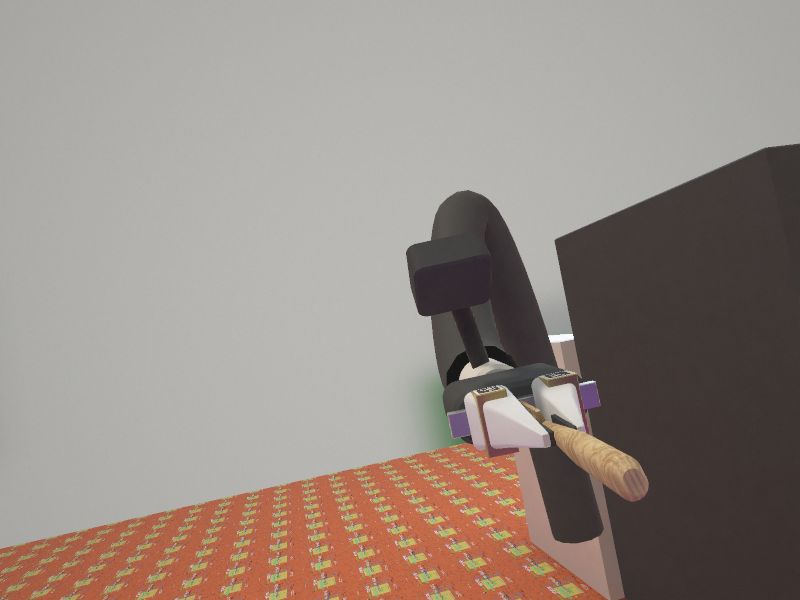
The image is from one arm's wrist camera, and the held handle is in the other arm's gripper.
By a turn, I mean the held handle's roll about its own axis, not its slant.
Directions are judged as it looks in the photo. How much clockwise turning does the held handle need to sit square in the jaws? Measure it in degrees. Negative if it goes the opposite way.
15
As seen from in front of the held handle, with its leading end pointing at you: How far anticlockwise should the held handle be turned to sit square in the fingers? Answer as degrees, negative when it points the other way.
-15
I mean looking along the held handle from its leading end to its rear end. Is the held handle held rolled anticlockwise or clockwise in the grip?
Anticlockwise
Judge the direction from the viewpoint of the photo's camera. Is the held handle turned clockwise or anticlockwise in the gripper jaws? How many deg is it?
Anticlockwise, 15°
